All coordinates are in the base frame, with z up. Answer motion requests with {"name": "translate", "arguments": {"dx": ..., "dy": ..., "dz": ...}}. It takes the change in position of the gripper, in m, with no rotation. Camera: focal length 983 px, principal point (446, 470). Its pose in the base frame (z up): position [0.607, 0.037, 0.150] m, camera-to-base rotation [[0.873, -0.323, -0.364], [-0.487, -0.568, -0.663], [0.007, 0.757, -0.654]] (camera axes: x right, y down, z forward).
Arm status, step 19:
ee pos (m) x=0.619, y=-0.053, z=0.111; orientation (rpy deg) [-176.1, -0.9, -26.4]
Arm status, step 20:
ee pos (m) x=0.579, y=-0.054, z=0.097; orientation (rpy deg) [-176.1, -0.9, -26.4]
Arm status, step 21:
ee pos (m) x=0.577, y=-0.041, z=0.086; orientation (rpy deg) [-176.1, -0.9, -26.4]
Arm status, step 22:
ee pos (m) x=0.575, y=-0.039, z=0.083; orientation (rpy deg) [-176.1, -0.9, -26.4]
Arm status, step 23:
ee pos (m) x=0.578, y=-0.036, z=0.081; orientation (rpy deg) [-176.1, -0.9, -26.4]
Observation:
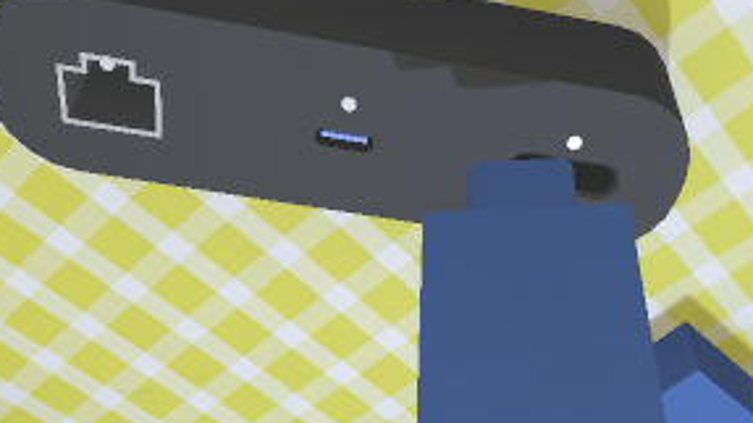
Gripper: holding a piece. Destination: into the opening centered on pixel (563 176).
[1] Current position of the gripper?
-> x=0.578, y=-0.036, z=0.081
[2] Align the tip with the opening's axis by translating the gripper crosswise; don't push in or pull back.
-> {"name": "translate", "arguments": {"dx": 0.002, "dy": -0.011, "dz": 0.000}}
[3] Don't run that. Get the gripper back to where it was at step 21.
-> {"name": "translate", "arguments": {"dx": -0.001, "dy": -0.005, "dz": 0.005}}
